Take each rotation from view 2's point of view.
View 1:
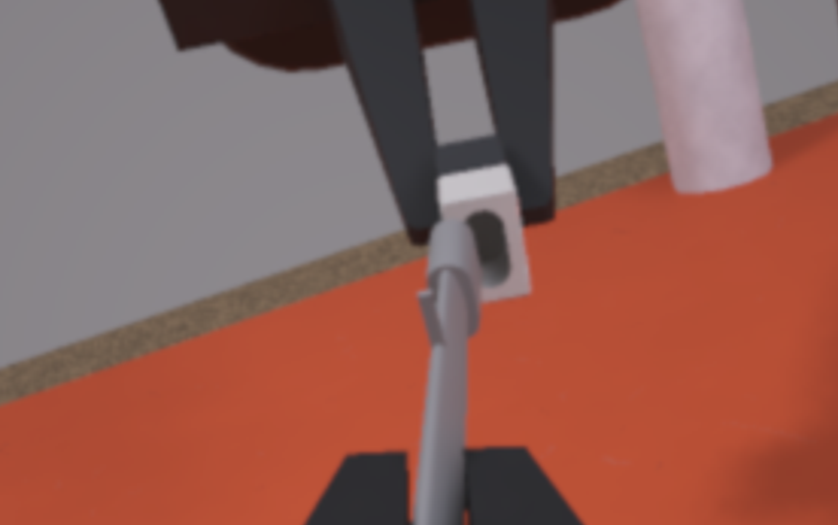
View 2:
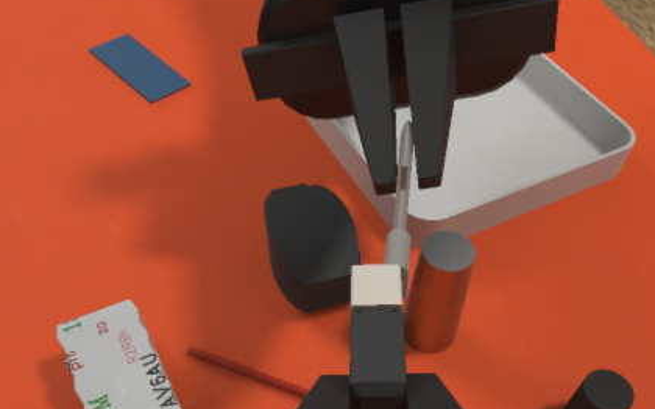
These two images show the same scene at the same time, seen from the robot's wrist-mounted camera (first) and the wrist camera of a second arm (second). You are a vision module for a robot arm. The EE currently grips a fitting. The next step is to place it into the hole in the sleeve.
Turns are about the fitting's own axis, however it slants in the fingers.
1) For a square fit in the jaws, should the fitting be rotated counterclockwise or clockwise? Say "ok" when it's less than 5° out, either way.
Counterclockwise
